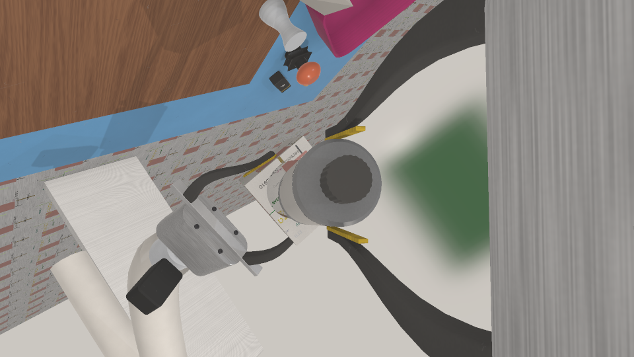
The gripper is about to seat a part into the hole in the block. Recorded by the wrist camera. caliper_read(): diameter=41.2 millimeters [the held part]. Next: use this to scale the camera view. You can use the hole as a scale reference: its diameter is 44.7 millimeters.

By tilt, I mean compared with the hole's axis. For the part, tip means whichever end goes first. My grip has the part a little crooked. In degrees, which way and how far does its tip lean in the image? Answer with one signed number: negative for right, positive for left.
-4°

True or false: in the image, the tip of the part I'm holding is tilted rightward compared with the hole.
True

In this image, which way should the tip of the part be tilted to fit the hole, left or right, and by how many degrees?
Left, 4 degrees

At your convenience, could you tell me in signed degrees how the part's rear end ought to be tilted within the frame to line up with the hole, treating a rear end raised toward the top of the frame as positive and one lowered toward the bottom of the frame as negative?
-11°
